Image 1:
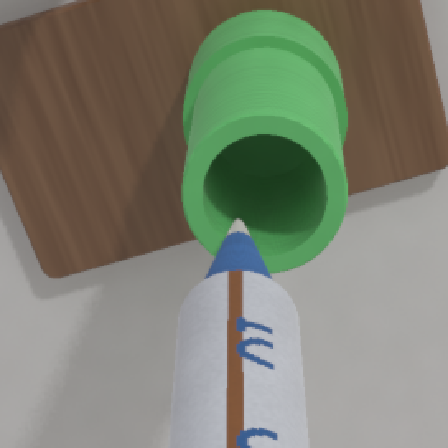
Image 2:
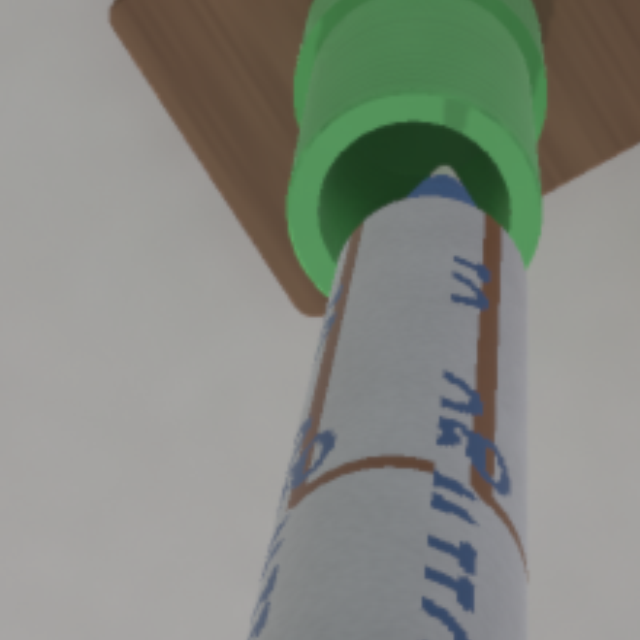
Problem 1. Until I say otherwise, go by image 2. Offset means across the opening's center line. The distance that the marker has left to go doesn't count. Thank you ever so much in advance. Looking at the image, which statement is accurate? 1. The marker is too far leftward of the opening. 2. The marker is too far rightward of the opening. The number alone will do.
2

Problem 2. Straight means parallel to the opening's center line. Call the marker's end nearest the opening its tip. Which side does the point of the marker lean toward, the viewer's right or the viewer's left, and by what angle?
The viewer's right, 2°

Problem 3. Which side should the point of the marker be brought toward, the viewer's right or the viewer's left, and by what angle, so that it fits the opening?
The viewer's left, 2°

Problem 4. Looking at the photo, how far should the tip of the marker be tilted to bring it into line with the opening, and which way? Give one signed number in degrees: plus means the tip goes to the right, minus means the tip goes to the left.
-2°

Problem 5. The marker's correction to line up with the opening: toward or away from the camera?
Away

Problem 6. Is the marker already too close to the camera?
Yes

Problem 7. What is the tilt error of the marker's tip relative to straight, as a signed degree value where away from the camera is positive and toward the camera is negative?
+3°
